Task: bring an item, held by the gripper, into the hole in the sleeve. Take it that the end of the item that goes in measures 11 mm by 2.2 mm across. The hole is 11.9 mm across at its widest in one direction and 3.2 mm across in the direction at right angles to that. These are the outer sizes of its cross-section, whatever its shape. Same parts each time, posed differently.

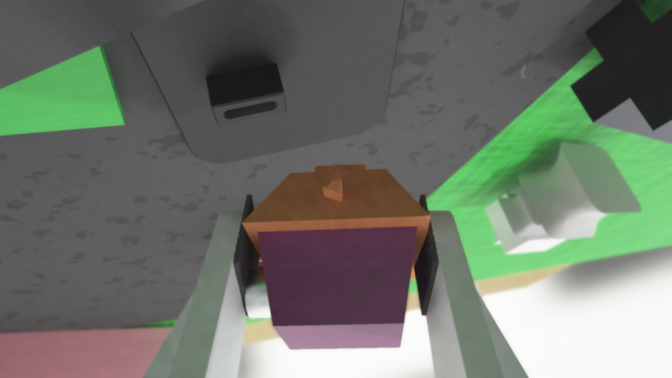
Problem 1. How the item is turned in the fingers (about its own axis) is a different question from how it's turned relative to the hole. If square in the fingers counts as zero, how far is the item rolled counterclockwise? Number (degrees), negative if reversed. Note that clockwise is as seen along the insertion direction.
5
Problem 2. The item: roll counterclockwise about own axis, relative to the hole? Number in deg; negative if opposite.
5
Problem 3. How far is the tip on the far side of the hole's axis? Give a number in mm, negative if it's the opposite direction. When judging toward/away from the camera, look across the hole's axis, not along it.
-0.3
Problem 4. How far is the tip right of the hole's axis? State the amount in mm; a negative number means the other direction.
14.7
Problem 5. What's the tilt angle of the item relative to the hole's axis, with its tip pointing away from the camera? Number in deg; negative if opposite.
6
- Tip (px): (340, 168)
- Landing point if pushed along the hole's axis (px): (316, 92)
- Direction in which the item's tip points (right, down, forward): [0.00, -0.85, 0.52]
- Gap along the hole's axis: 19.4 mm

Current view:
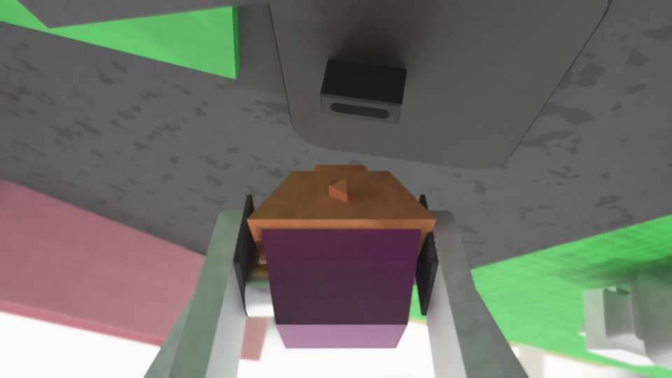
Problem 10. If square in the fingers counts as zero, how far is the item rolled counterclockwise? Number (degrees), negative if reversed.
0
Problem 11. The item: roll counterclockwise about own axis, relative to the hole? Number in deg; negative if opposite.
-1
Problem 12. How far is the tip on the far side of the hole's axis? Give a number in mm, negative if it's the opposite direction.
6.6
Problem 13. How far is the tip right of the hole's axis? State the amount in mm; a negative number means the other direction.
-1.7
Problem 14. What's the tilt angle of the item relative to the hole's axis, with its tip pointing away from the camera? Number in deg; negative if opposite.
8
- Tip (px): (340, 168)
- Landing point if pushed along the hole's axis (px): (348, 127)
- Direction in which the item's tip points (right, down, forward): [0.00, -0.85, 0.52]
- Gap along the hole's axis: 9.6 mm

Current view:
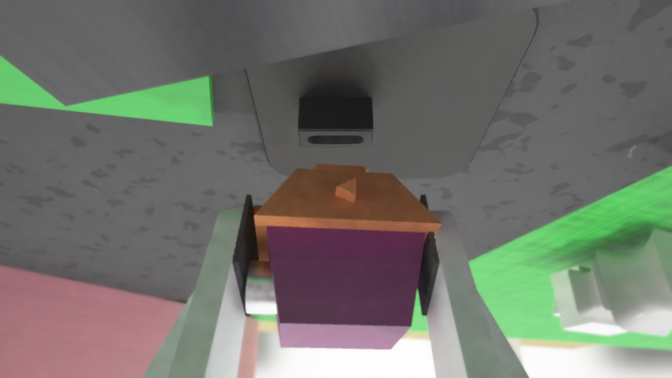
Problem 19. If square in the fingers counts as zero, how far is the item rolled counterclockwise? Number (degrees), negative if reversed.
-5
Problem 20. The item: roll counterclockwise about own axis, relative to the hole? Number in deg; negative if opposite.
-5
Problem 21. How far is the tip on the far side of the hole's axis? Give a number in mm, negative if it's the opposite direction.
-2.4
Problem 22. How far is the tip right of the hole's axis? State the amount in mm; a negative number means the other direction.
0.8
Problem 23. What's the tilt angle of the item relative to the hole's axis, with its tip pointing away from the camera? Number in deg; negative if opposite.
4
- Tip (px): (339, 168)
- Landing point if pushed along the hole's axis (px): (339, 133)
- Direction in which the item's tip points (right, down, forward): [0.00, -0.85, 0.52]
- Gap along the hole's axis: 8.3 mm

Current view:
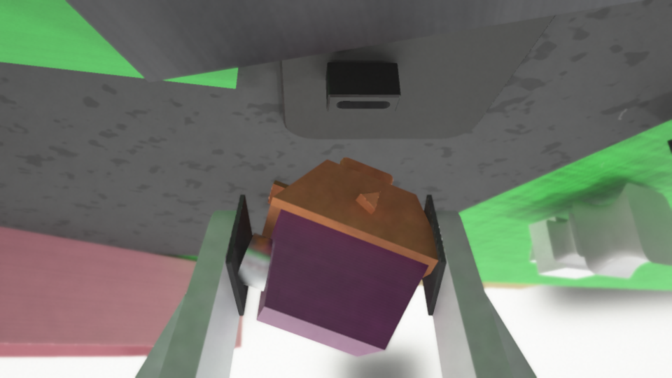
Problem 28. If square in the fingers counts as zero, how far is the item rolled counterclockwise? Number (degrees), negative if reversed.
-14
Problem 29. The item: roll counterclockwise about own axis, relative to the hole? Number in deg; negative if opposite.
-9
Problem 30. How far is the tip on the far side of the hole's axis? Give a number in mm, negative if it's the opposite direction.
-4.6
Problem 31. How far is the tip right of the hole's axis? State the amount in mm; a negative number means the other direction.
0.0
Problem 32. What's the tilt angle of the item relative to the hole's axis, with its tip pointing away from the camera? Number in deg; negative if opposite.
8
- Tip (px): (367, 168)
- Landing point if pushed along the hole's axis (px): (362, 93)
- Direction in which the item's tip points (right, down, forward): [0.29, -0.85, 0.44]
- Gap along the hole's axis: 17.2 mm

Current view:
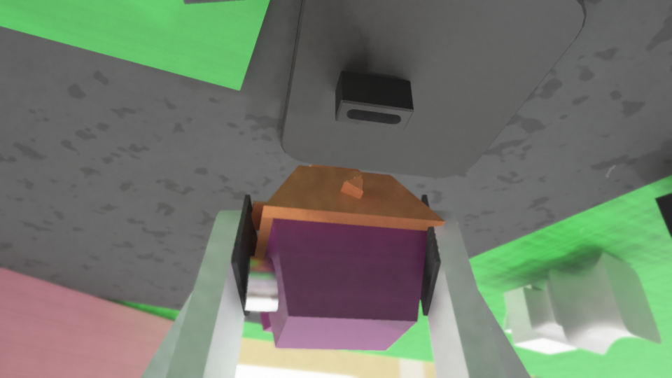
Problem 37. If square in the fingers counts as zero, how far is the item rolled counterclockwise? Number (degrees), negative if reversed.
-13
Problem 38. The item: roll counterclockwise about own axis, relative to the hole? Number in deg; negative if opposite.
-2
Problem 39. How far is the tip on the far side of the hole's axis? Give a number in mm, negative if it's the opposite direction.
0.7
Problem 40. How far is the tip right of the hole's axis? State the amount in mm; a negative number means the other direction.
-8.4
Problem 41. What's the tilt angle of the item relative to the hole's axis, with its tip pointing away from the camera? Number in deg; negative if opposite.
3
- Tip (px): (334, 169)
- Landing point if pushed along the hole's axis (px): (334, 120)
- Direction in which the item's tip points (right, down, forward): [-0.04, -0.82, 0.57]
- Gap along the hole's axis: 12.7 mm
